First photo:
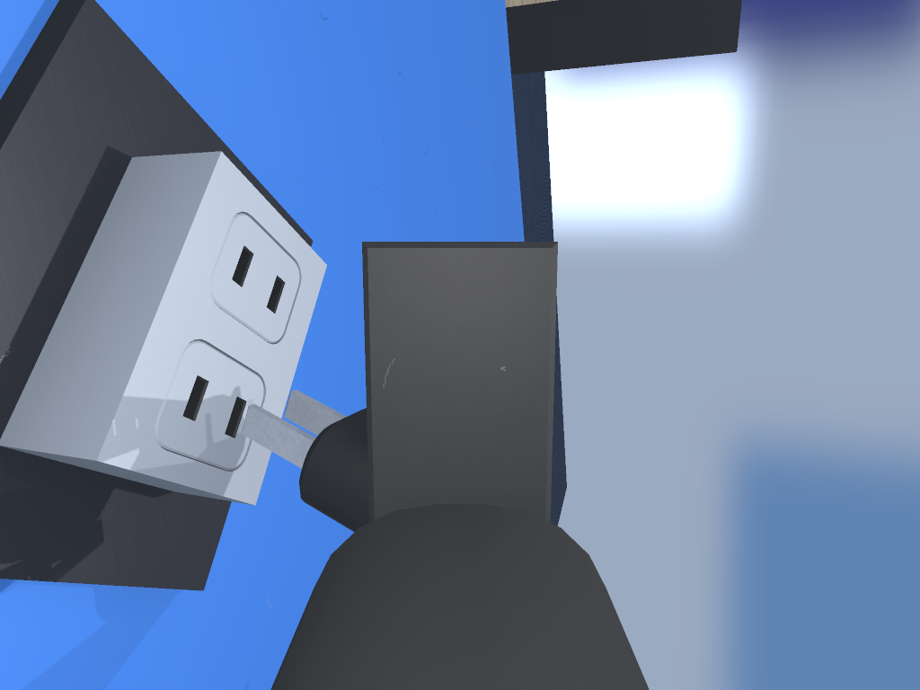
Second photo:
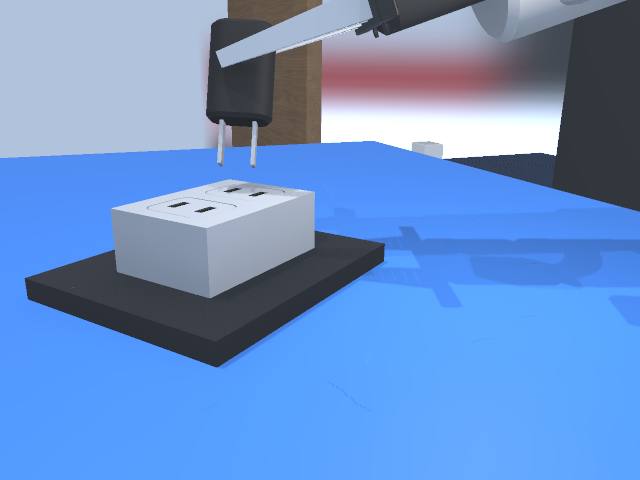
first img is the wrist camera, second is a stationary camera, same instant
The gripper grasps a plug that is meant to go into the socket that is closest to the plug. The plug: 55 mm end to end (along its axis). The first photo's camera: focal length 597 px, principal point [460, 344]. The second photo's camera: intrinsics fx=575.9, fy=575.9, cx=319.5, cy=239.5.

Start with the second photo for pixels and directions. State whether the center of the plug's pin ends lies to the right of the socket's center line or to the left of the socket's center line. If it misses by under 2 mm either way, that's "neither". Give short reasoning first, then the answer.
Leading end at [236, 165], socket at [245, 192]
Gap along the axis ≈ 10.3 mm
Pushed straight in, it lands at [237, 191]
Its miss has a component of 7.6 px to the left
Scale that way ≈ 2.56 px/mm
Offset = 7.6 / 2.56 = 3.0 mm
So: Left
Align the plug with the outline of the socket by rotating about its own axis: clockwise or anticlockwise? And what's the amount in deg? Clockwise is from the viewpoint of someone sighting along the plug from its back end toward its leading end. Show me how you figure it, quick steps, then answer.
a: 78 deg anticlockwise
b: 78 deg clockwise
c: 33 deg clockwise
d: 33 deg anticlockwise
Across its leading end, its midline runs from [218, 164] to [254, 166]
Matched to the socket, that would run from [222, 166] to [251, 164]
So it's rolled about 33° anticlockwise
So: c
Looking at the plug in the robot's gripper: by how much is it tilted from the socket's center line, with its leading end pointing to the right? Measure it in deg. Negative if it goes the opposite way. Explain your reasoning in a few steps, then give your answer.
Leading end at [236, 165]
50 mm back along its center line: [243, 39]
If it were straight, that would be at [232, 29]
The difference has a component of 11.2 px to the right
At about 2.67 px/mm, that's 11.2 / 2.67 = 4.2 mm
Its back end leans asin(4.2 / 50) = 5° that way, so its leading end points to the left
So: -5
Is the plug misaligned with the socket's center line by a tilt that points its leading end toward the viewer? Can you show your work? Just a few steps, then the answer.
If it were straight, the plug would be seen about 80° from end-on
It's seen about 100° from end-on
Its back end leans 100 - 80 = 20° away from the viewer, so its leading end points toward the viewer
So: Yes
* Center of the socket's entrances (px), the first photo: [217, 408]
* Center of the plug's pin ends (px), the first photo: [268, 409]
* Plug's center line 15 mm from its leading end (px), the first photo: [328, 442]
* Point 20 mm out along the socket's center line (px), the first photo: [300, 417]
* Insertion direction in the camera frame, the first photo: [-0.94, -0.05, 0.33]
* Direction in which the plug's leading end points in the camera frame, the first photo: [-0.87, -0.40, 0.29]
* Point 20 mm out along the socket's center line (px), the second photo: [243, 141]
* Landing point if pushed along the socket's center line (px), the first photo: [227, 405]
